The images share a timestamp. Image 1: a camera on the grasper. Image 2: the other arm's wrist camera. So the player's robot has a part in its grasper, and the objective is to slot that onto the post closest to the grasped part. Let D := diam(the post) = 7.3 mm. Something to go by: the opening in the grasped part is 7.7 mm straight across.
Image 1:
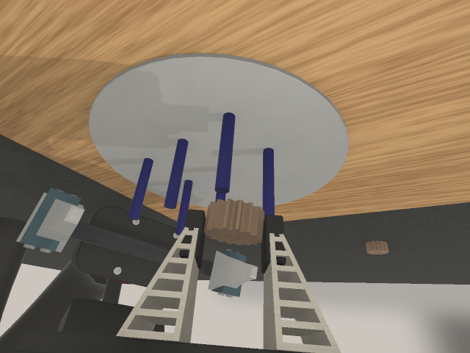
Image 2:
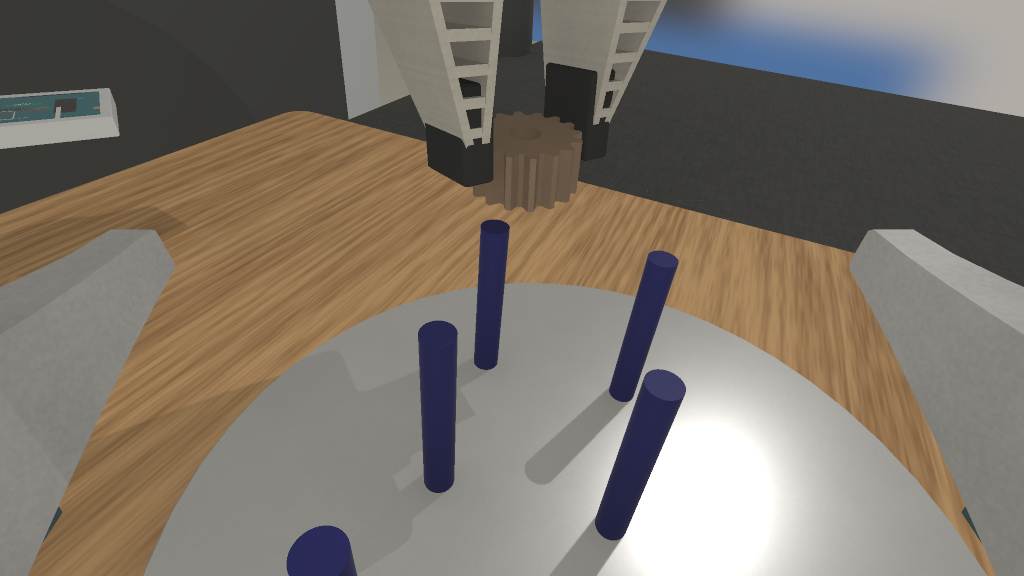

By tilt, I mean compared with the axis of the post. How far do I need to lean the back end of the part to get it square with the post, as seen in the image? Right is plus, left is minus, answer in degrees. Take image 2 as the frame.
3°
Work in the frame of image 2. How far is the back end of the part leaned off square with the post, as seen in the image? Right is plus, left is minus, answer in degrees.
-3°
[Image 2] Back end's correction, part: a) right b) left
a
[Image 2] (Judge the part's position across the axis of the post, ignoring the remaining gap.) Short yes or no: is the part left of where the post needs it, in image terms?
No
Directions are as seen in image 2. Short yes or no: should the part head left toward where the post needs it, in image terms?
Yes
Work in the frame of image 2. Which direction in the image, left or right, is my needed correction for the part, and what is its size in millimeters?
Left, 5.9 mm
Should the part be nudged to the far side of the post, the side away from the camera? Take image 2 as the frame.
No
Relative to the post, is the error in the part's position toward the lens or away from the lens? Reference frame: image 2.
Away from the lens
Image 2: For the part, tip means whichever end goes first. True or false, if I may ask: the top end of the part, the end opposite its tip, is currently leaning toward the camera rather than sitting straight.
True
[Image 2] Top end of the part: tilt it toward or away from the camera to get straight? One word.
away
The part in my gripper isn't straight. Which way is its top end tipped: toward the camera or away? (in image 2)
Toward the camera.
